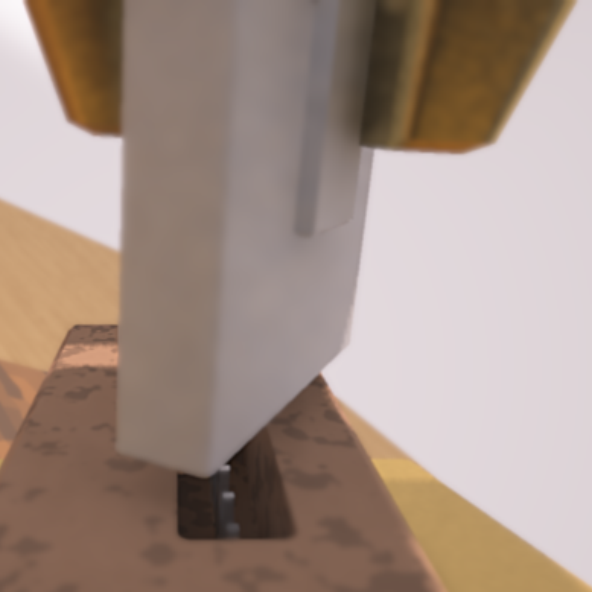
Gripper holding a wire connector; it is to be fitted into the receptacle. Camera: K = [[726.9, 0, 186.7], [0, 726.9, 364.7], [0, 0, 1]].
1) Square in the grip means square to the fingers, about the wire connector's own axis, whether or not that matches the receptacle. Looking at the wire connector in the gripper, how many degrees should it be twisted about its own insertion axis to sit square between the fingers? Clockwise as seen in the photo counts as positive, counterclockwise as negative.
-27.8°
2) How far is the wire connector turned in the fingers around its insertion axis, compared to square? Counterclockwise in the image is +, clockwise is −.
-27.8°
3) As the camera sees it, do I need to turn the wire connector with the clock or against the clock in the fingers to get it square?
against
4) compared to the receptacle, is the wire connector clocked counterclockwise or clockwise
clockwise
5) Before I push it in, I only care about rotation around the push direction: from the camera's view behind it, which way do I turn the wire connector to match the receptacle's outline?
Counterclockwise
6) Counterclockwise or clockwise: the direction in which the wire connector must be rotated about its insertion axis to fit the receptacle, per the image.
counterclockwise
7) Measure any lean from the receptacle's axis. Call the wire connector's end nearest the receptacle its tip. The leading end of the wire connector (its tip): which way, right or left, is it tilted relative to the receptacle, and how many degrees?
Left, 2.8°
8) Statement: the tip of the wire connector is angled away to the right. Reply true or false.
false
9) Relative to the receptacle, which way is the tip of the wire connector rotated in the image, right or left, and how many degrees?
Left, 2.8 degrees
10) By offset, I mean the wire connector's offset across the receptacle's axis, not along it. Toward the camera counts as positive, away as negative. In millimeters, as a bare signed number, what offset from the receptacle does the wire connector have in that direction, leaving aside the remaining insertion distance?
-0.7
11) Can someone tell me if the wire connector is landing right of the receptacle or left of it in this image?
It's landing right of it.
